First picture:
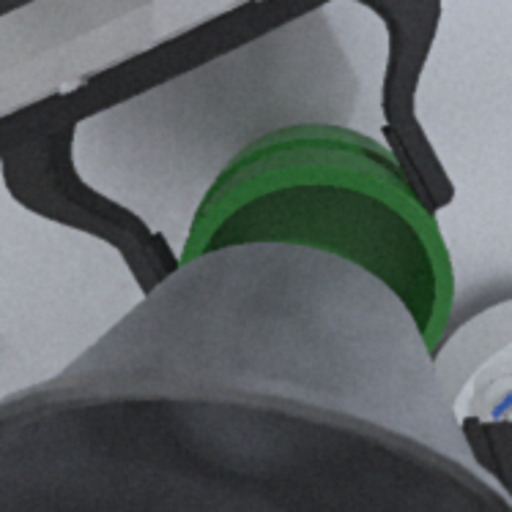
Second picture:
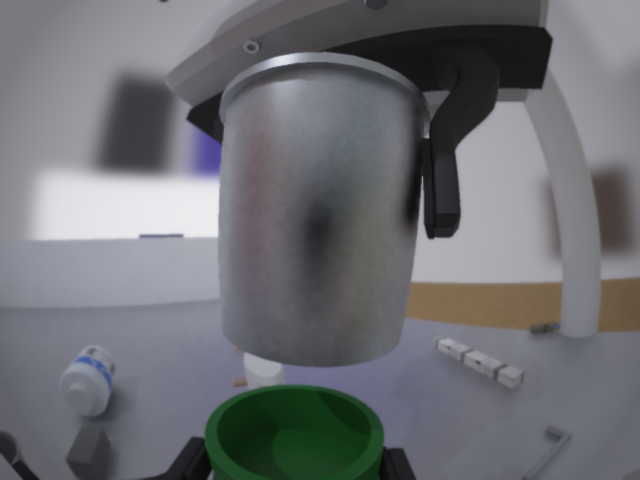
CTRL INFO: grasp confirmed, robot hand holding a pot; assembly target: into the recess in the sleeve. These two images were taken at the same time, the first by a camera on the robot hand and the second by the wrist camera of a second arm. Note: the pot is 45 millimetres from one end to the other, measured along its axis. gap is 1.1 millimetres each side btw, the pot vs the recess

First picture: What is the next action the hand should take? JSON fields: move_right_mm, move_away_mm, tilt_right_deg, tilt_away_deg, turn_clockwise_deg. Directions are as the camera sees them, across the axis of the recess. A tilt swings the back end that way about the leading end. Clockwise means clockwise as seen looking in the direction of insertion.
{"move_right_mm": 4.9, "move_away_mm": -0.5, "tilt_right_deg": 3, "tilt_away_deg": -1, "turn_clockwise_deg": 0}
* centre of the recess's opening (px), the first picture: (315, 295)
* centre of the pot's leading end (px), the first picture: (275, 372)
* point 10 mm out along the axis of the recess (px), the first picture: (315, 317)
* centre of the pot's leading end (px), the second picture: (311, 327)
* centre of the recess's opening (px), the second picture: (293, 425)
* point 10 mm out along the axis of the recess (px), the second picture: (292, 394)
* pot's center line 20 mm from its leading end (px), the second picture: (317, 232)
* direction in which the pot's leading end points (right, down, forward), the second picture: [-0.06, 1.00, -0.03]
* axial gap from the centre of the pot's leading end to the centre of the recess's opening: 28.6 mm
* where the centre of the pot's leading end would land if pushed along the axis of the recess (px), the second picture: (311, 430)
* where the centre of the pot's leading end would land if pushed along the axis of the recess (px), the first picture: (284, 296)
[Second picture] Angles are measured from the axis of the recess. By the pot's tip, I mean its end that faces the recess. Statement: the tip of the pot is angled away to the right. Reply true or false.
false
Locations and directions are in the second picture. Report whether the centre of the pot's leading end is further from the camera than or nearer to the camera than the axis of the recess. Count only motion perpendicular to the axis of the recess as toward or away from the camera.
nearer
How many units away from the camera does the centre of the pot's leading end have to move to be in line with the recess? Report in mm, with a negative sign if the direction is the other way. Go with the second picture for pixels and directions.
+2.4
